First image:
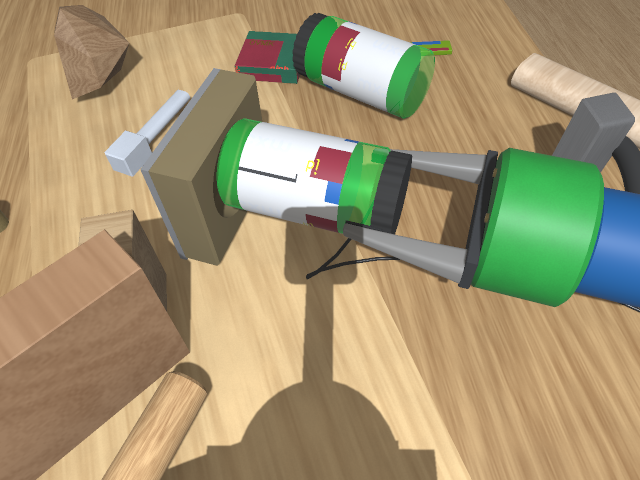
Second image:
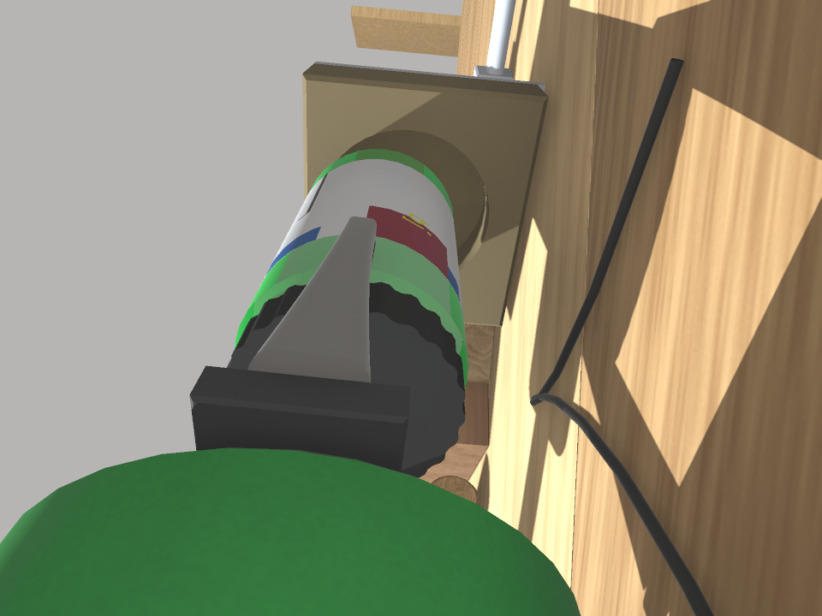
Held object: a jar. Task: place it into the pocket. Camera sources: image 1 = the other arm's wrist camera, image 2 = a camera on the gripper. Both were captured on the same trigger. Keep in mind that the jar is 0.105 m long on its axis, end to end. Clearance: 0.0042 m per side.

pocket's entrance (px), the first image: (236, 169)
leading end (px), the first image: (235, 162)
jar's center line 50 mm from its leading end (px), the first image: (311, 179)
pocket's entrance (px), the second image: (404, 215)
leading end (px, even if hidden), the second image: (379, 220)
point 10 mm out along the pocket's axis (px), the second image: (403, 226)
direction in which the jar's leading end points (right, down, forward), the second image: [0.03, -0.52, 0.85]
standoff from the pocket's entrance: 0.002 m
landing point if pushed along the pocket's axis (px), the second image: (380, 218)
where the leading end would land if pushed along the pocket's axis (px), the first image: (232, 161)
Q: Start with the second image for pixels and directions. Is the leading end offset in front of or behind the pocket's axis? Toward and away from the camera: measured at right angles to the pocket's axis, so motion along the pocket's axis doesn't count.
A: behind
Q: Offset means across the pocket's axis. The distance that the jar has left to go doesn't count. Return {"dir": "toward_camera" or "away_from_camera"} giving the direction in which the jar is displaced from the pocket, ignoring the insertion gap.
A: {"dir": "away_from_camera"}
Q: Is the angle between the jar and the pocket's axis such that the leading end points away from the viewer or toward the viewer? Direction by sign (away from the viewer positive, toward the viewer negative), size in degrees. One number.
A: 0
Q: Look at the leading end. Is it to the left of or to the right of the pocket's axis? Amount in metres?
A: left, 0.009 m
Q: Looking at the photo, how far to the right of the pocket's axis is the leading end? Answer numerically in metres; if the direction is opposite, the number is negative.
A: -0.009
